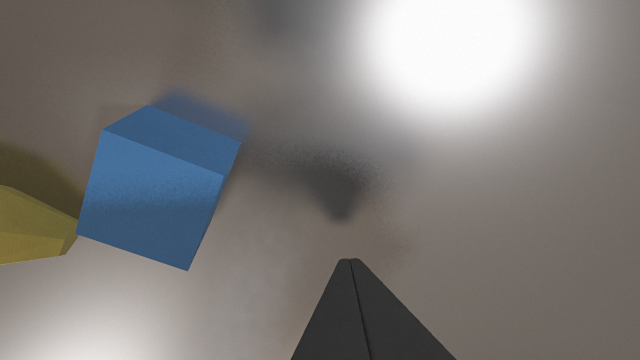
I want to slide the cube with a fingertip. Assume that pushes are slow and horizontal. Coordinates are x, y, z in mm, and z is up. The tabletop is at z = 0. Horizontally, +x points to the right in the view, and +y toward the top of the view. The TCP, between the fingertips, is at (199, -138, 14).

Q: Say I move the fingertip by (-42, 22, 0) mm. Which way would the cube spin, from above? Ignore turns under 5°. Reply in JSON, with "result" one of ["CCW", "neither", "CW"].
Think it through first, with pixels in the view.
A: The push goes from (349, 263) to (191, 195).
In the view, it goes mostly left.
The center of mass is at (166, 183).
The push's line passes through the center of mass.
Pushing left, through the center of mass, slides it with almost no turn.
Answer: {"result": "neither"}
